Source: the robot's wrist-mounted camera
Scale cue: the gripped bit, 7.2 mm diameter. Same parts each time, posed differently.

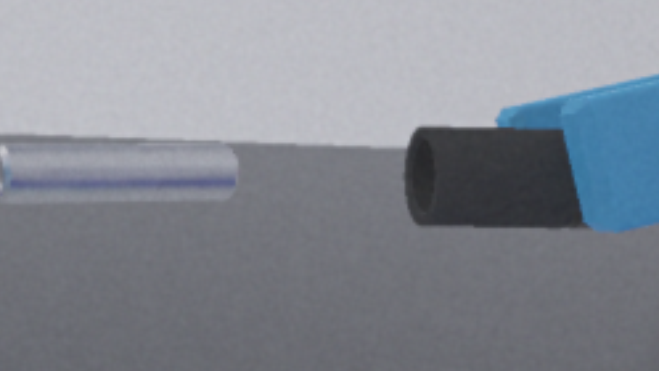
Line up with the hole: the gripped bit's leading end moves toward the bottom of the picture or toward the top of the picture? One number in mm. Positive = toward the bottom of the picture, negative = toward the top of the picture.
0
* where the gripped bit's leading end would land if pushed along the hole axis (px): [427, 175]
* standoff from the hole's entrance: 26 mm

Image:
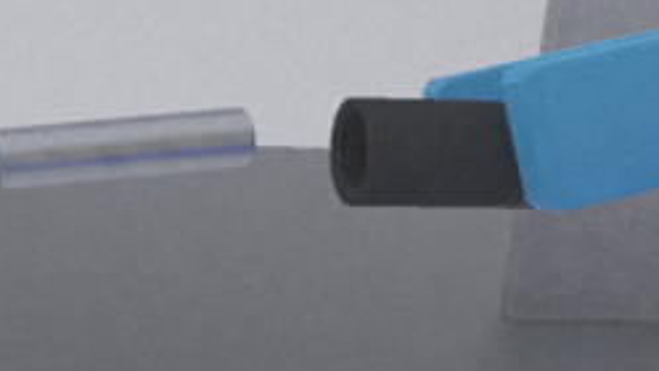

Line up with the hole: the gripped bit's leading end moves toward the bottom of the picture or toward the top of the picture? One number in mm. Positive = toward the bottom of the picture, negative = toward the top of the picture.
2
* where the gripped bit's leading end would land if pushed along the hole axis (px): [337, 138]
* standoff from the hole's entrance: 11 mm

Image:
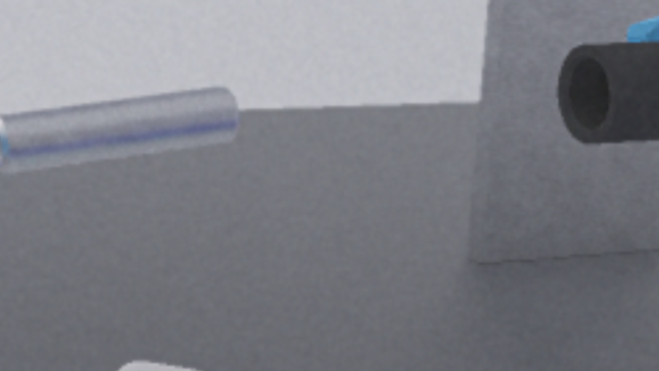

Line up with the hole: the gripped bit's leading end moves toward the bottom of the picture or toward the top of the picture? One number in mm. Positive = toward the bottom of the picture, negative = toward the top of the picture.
0
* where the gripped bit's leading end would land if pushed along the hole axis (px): [570, 95]
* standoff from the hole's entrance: 47 mm

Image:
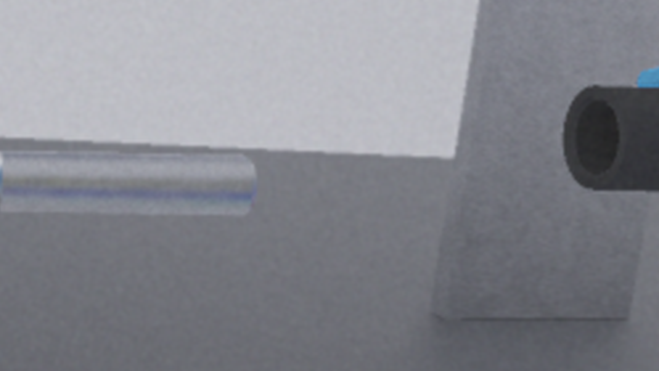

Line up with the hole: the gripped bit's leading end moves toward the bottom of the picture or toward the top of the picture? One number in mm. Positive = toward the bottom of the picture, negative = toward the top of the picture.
-7
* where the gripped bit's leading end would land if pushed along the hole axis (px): [575, 193]
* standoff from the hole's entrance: 44 mm

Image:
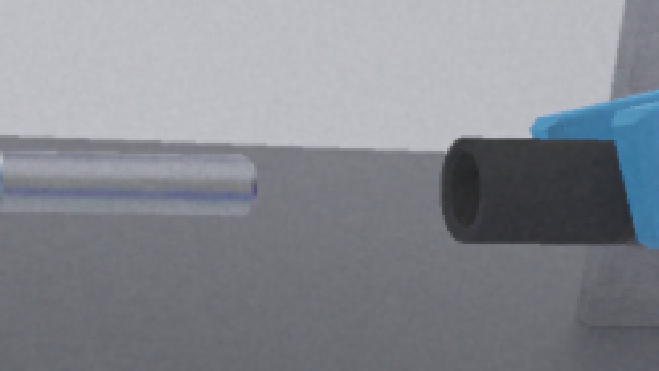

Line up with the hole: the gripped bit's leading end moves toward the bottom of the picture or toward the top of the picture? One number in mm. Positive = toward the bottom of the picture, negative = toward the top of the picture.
0
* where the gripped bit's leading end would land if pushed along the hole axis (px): [462, 189]
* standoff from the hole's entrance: 27 mm

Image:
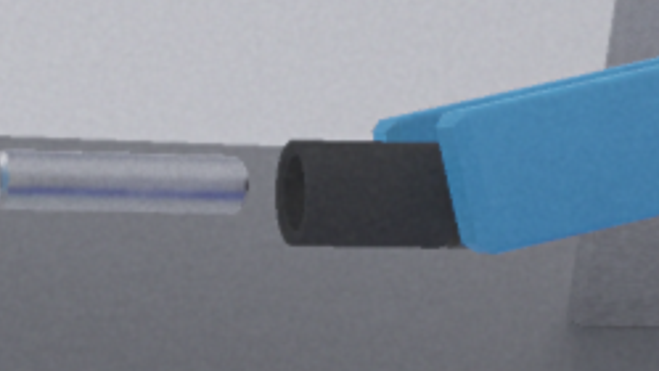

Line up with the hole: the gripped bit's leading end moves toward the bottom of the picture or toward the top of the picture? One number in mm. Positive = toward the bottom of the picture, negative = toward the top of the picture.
1
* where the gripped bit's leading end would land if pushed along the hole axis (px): [278, 185]
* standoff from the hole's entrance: 5 mm

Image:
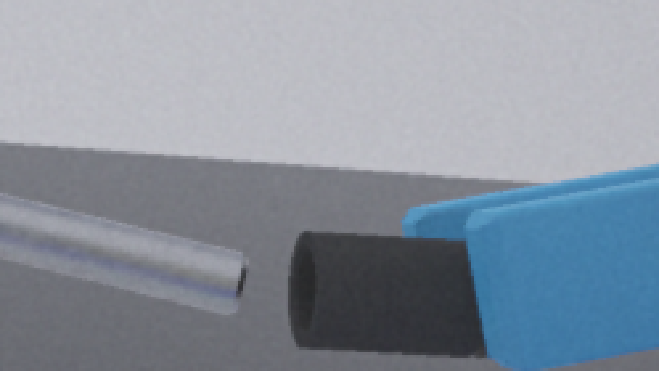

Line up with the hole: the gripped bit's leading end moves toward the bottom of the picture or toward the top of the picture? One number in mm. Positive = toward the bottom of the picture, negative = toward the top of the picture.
0
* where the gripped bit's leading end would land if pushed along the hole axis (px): [298, 289]
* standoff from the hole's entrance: 6 mm

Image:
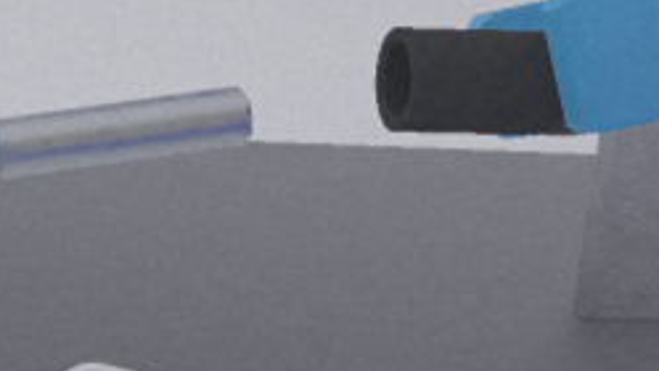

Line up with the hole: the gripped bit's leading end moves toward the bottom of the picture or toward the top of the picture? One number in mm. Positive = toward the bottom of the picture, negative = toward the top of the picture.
-5
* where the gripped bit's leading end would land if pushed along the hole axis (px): [397, 117]
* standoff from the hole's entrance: 19 mm
